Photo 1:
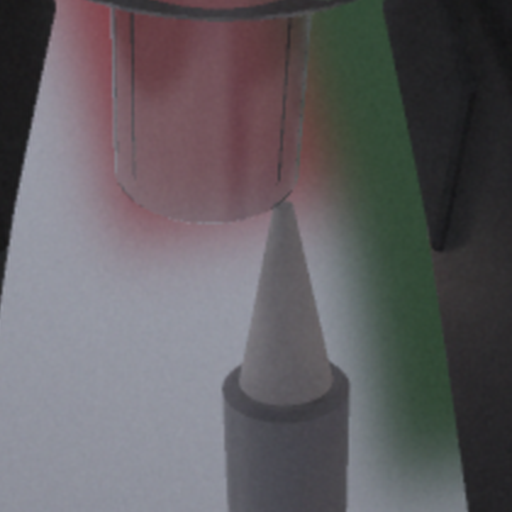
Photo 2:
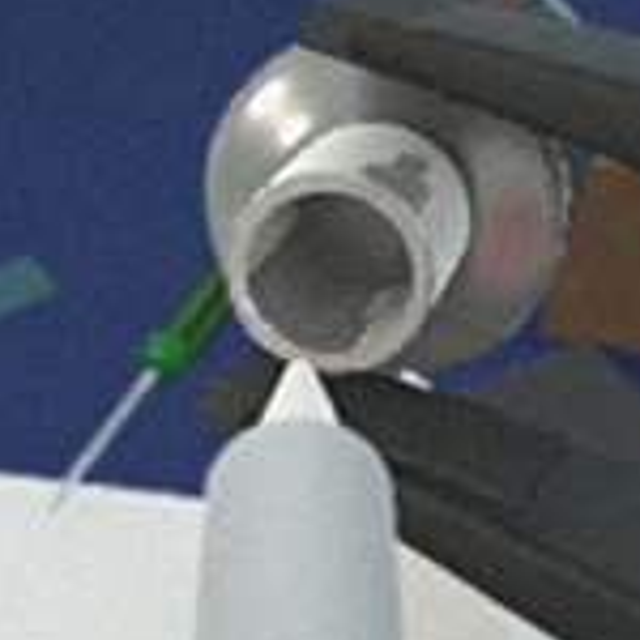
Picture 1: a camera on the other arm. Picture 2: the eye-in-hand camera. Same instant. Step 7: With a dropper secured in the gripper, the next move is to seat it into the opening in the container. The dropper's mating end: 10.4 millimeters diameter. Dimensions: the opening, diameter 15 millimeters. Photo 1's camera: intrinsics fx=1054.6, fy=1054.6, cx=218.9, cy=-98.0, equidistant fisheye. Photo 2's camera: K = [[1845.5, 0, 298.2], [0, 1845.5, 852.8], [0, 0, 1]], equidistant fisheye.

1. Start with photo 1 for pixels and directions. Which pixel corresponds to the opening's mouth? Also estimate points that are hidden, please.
[206, 169]
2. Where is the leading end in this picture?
[283, 205]
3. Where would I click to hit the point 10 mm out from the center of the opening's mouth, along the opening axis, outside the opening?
[204, 243]
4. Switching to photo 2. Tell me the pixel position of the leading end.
[300, 371]
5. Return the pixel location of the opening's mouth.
[328, 273]
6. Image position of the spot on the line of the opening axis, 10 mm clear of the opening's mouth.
[304, 304]
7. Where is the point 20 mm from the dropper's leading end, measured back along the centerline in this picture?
[299, 481]
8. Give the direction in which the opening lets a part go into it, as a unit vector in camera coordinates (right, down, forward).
[0.21, -0.54, 0.82]
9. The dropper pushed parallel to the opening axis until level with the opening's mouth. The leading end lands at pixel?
[310, 357]
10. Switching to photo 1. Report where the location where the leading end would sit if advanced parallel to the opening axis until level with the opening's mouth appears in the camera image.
[285, 173]
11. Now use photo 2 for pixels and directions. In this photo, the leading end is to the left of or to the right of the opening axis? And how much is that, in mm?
left, 2 mm
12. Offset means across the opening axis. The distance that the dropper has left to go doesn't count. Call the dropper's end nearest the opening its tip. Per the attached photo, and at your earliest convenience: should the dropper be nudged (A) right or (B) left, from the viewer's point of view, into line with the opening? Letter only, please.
A
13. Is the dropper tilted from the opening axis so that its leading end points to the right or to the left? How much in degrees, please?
left, 12°
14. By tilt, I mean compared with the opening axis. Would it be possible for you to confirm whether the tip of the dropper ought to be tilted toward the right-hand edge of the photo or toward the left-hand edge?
It ought to be tilted toward the right-hand edge.
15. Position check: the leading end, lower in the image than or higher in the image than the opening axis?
lower
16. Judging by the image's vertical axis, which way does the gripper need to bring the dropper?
Up
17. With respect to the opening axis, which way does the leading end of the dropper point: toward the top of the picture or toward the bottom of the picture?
up
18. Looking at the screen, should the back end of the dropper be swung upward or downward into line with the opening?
upward
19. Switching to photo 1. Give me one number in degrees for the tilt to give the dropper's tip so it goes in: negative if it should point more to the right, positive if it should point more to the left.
-4°
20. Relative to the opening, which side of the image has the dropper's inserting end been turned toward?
Left
